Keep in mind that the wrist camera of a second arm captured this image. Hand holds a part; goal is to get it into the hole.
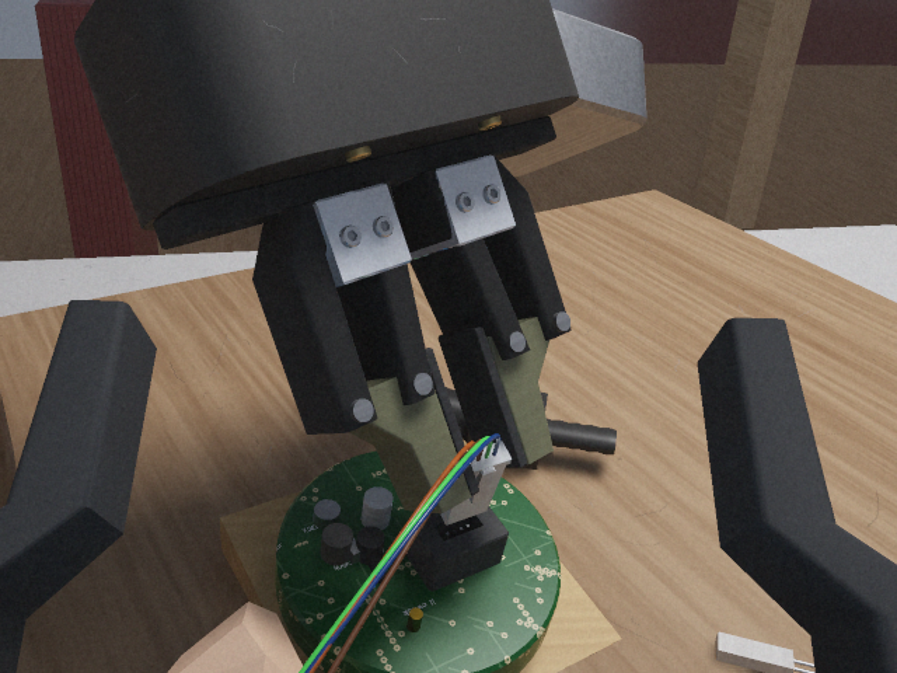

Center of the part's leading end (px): [462, 510]
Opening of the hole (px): [458, 525]
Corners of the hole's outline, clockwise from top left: [433, 525], [472, 510], [483, 525], [444, 541]
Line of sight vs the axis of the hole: 41°
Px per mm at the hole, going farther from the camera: 3.2
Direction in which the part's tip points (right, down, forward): [-0.15, 0.61, 0.78]
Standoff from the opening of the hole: 5.4 mm
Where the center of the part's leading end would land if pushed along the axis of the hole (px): [458, 525]
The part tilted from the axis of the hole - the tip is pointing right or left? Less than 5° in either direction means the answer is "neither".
neither
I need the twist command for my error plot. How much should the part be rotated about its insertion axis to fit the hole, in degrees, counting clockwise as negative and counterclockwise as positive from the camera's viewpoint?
5°
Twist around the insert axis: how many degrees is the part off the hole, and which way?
5°, clockwise
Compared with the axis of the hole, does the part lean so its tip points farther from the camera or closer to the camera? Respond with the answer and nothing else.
Farther
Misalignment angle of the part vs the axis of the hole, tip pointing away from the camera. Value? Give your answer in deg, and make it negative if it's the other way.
14
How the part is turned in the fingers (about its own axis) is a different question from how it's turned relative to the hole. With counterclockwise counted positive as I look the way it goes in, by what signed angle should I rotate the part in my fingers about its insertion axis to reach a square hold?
13°
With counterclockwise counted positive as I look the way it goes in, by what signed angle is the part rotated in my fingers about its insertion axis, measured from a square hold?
-13°
